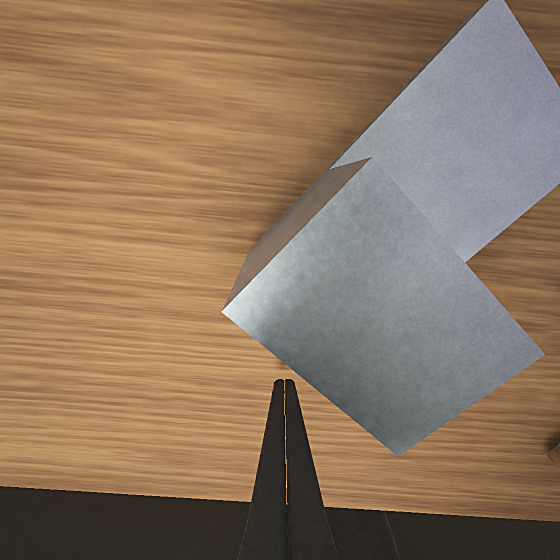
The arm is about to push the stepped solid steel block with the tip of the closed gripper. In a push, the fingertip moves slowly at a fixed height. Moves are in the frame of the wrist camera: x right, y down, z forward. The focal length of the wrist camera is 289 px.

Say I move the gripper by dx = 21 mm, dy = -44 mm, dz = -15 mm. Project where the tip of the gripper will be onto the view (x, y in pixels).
(338, 285)

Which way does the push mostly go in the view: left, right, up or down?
up

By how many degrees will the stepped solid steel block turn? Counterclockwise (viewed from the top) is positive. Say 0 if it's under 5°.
0
